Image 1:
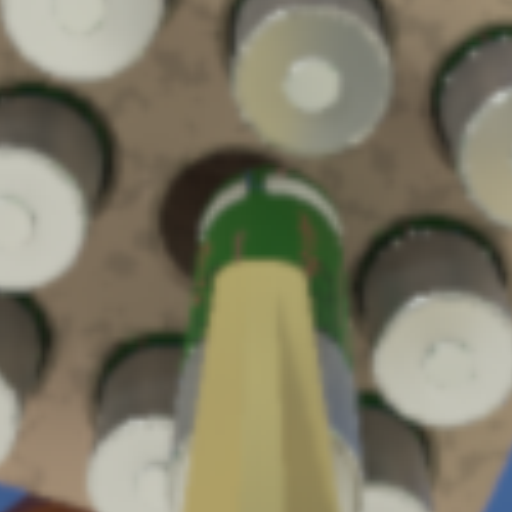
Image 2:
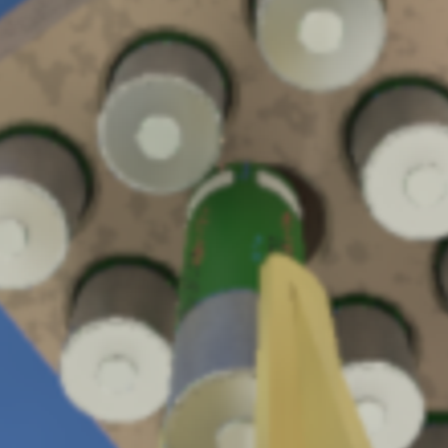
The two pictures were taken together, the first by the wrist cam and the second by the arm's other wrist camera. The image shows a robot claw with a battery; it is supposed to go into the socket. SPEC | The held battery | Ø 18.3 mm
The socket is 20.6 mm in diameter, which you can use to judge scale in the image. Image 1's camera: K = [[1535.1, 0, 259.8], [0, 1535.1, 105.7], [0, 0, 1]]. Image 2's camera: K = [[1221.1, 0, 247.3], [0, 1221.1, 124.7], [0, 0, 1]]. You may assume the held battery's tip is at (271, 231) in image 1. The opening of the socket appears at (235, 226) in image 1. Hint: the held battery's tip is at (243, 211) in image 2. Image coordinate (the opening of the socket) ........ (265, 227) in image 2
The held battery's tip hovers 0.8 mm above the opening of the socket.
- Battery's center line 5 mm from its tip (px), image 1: (270, 245)
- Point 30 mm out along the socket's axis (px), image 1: (231, 328)
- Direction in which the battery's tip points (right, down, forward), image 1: [0.02, -0.30, 0.95]
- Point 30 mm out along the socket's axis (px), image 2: (268, 309)
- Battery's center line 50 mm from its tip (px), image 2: (243, 370)
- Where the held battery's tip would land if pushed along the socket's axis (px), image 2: (243, 209)
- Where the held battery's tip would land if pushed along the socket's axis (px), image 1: (271, 228)
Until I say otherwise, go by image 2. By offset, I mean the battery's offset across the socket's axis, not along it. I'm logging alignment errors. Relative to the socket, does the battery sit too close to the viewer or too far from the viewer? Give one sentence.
It sits too close to the viewer.
